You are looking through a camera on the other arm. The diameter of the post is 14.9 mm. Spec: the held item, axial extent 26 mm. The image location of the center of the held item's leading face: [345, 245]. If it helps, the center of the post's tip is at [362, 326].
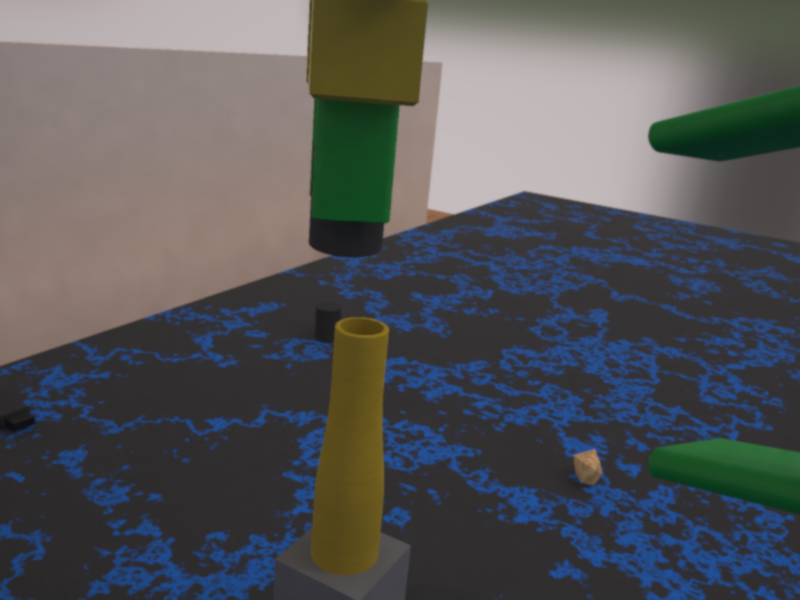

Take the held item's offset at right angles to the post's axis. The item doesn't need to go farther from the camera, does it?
No, it doesn't.
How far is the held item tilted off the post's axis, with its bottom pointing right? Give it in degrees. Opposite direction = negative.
-0.3
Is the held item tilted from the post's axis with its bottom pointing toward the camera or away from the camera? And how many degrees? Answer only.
Away, 2.1°
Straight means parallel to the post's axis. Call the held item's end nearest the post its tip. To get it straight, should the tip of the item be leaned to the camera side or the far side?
Lean it 2.1° to the camera side.
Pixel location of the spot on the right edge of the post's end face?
[389, 328]
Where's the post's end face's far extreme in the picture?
[362, 317]
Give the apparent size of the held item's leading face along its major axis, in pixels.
73 px
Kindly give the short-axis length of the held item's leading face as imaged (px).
22 px
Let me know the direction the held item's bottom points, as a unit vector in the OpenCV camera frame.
[-0.10, 0.93, 0.37]
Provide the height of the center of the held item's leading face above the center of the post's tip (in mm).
22.2 mm
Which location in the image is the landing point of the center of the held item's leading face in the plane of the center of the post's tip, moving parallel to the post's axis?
[340, 322]
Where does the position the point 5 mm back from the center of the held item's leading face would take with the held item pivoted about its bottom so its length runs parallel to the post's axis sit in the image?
[346, 227]
